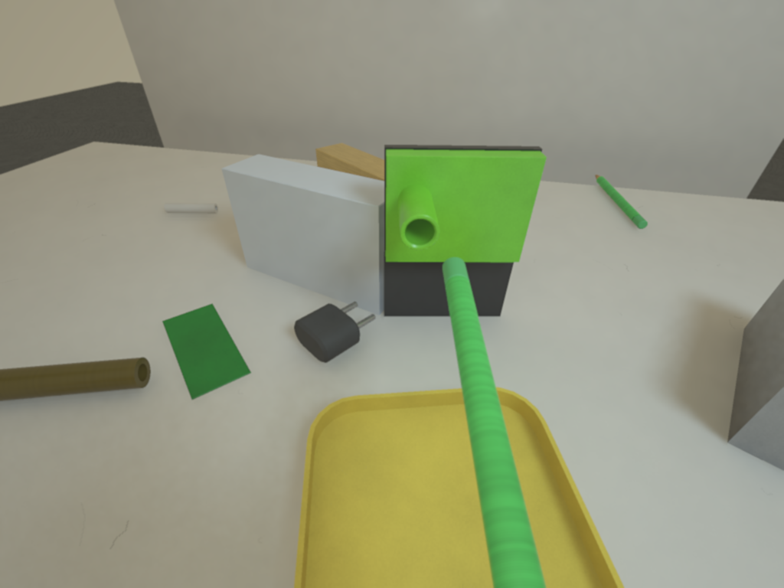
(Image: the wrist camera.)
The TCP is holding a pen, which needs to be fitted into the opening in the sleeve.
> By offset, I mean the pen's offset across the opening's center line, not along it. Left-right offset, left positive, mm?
-11.9 mm
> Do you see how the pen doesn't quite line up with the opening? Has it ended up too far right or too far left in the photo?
It's ended up too far right.
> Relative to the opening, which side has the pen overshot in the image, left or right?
Right
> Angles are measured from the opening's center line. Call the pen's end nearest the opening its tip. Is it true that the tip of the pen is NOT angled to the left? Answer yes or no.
yes
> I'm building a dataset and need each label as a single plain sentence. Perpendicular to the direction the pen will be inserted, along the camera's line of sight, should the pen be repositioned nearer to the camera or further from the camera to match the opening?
It should be repositioned nearer to the camera.
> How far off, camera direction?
3.1 mm too far from the camera.
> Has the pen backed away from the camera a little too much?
Yes
